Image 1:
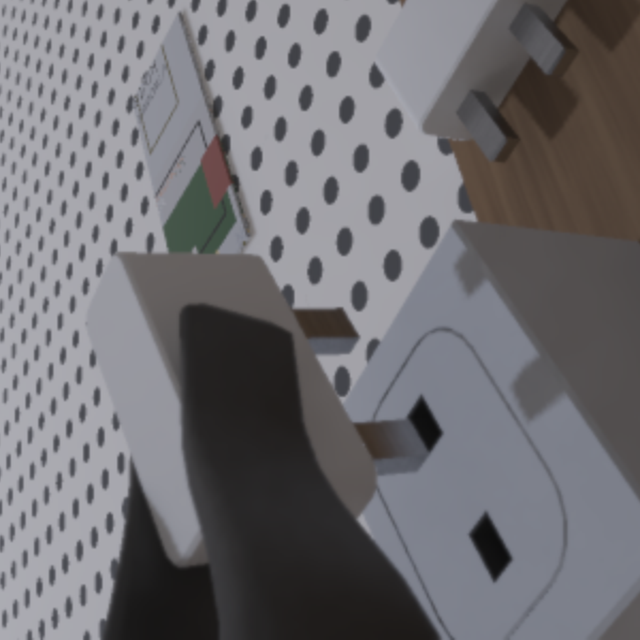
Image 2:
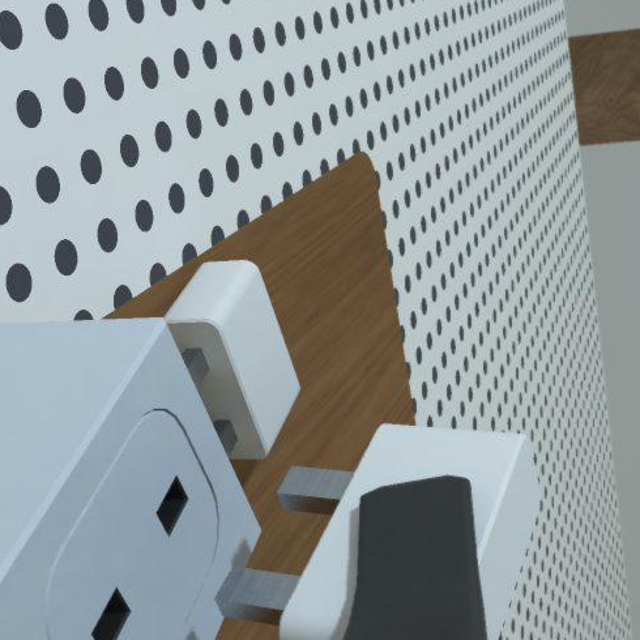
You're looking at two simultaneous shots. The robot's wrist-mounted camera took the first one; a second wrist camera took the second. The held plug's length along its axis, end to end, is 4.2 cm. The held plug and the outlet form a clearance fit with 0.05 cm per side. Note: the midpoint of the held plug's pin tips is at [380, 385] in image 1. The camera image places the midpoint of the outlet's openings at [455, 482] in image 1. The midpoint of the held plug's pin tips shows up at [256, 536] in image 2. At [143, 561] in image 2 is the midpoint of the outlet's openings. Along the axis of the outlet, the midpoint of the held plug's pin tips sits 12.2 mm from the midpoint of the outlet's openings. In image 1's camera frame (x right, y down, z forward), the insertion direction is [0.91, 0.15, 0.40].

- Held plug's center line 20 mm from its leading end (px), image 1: [273, 390]
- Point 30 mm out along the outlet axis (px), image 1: [287, 481]
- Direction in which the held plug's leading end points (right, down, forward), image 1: [0.88, 0.10, 0.47]
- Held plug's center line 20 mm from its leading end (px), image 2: [367, 551]
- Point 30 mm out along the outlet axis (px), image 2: [322, 570]
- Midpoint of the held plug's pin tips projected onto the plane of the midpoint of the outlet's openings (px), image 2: [191, 533]
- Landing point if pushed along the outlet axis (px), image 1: [443, 388]
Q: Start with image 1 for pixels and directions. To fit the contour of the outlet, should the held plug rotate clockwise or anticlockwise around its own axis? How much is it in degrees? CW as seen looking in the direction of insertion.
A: 2.1° anticlockwise
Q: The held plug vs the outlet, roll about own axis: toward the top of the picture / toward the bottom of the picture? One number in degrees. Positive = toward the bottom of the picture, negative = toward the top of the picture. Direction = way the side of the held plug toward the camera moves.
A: +2.1
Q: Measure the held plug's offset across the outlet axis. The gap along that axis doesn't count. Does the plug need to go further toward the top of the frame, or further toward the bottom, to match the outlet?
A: Further toward the bottom
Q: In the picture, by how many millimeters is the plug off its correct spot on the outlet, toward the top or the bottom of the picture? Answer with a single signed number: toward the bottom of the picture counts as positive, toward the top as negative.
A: -14.0 mm
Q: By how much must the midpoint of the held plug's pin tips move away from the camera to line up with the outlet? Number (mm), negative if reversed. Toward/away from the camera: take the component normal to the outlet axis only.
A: -1.7
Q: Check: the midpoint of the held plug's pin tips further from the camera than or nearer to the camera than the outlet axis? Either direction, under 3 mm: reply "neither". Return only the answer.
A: neither
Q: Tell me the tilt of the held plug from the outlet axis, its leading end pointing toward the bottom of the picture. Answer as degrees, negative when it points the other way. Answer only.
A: -4.4
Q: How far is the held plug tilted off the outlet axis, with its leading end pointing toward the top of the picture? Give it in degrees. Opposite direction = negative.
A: +4.4
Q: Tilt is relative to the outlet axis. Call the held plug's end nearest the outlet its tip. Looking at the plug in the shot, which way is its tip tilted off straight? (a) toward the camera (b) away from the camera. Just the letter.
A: b
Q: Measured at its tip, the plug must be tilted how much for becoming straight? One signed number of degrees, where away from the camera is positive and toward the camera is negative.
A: -3.6°
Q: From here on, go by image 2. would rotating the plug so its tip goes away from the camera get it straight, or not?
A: no
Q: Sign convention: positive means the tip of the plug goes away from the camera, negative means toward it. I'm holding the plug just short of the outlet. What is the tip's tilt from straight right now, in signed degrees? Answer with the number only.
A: 3.6
